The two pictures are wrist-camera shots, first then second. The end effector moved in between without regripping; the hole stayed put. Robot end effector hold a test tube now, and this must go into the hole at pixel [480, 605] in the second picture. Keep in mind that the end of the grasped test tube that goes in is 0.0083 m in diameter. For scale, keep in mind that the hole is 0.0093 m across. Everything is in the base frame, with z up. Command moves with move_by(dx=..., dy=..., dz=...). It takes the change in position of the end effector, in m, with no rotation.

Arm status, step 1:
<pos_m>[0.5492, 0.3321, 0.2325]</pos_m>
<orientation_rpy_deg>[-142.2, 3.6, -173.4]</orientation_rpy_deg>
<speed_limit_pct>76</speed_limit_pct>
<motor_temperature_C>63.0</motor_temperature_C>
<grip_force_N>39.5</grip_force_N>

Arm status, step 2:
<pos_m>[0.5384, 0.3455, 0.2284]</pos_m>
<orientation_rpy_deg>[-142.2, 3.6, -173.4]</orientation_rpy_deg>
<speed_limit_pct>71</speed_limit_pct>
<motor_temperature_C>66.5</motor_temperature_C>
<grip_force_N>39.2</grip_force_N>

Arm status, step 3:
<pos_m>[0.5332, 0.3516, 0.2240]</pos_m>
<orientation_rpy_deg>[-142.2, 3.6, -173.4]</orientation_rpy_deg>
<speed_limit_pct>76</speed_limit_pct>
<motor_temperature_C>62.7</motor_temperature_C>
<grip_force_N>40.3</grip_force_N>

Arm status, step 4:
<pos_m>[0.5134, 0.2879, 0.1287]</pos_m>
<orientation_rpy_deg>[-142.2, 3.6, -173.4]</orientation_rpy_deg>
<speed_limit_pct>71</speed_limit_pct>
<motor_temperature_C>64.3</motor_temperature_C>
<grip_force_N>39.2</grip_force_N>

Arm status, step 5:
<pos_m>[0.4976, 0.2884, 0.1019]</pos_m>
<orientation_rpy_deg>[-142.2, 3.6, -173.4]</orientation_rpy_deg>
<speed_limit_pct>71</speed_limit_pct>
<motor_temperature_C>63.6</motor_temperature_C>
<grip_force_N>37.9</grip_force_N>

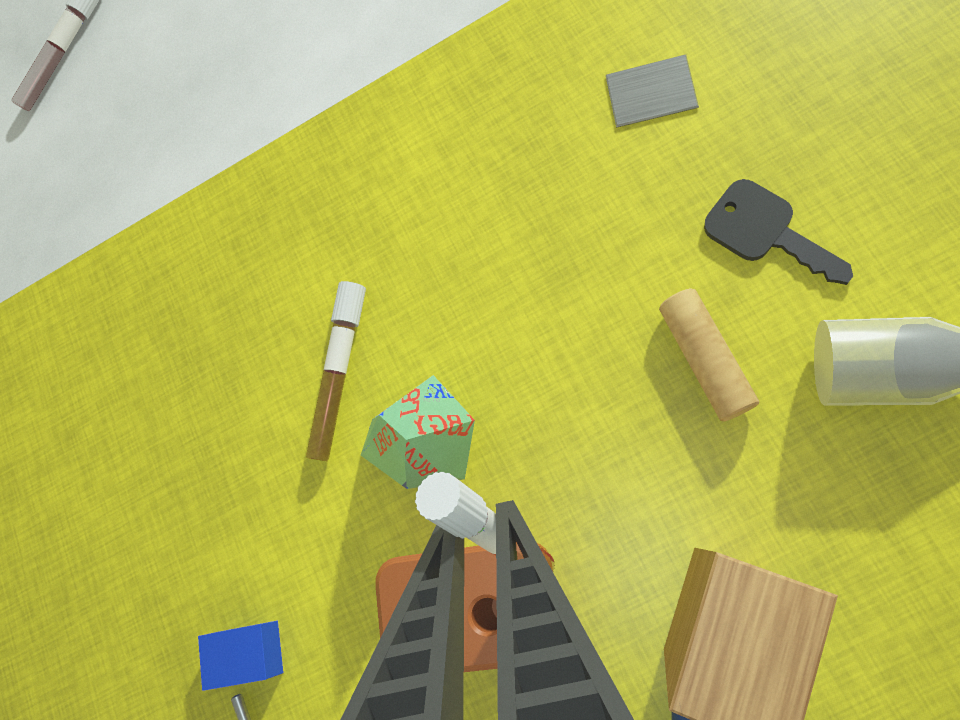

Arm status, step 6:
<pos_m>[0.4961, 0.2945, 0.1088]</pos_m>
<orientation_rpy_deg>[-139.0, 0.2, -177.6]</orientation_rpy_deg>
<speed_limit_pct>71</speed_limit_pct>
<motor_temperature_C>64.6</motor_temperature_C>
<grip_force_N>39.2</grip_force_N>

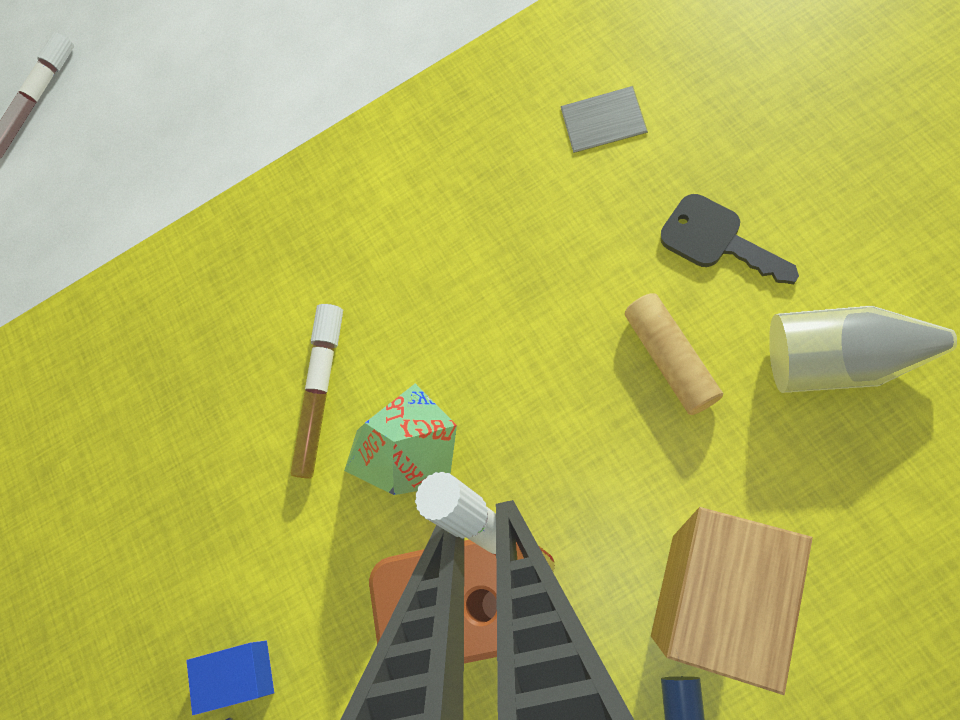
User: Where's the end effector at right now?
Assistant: [0.4961, 0.2945, 0.1088]
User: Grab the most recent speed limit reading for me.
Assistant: 71%
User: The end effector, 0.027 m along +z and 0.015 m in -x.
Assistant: move_by(dx=-0.0150, dy=0.0000, dz=0.0270)
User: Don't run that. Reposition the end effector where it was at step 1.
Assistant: move_by(dx=0.0531, dy=0.0376, dz=0.1237)
